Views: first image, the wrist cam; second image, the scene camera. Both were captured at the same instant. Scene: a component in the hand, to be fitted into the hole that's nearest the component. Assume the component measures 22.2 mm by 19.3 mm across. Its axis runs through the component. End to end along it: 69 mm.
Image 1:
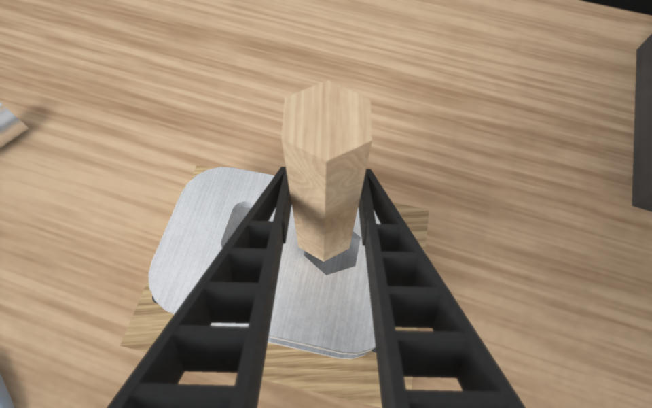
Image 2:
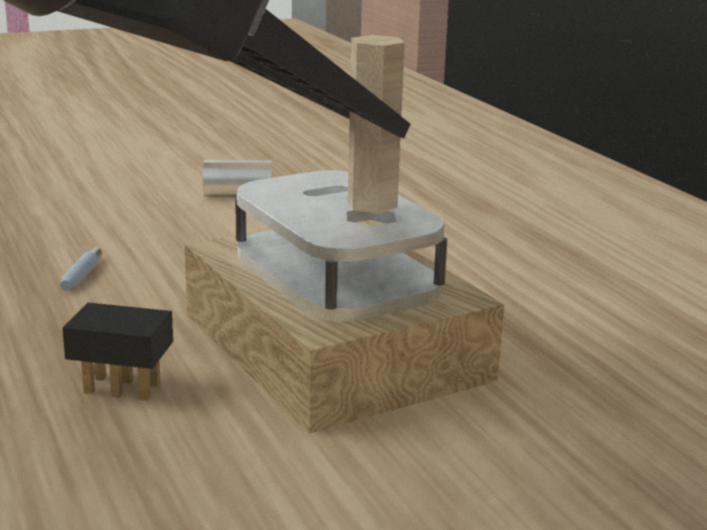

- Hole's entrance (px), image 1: [332, 246]
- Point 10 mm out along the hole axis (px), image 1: [333, 236]
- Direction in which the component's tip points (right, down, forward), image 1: [-0.01, 0.44, 0.90]
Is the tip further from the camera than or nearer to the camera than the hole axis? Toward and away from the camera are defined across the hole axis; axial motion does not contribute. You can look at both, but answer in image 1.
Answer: Further
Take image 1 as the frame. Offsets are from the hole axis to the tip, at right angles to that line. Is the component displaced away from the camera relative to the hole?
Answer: Yes
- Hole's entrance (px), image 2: [371, 216]
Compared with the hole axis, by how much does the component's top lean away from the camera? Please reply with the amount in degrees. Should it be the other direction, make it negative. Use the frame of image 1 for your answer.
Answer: 0
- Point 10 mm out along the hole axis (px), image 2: [371, 194]
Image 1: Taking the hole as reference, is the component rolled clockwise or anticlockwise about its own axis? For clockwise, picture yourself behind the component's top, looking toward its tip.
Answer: Anticlockwise
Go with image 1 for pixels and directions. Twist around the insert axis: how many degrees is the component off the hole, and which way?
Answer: 11°, counterclockwise
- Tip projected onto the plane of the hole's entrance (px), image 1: [324, 237]
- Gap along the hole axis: 3.7 mm
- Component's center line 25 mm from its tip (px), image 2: [374, 147]
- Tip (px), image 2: [372, 204]
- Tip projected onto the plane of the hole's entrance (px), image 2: [372, 212]
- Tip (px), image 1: [324, 233]
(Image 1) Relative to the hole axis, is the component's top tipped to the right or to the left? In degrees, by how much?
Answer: 0°
